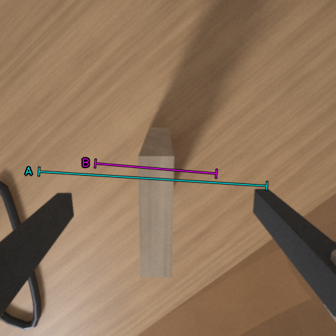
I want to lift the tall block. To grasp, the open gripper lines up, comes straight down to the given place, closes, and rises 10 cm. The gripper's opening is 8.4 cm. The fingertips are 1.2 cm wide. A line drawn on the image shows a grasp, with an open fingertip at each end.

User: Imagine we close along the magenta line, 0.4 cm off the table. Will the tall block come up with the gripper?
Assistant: Yes
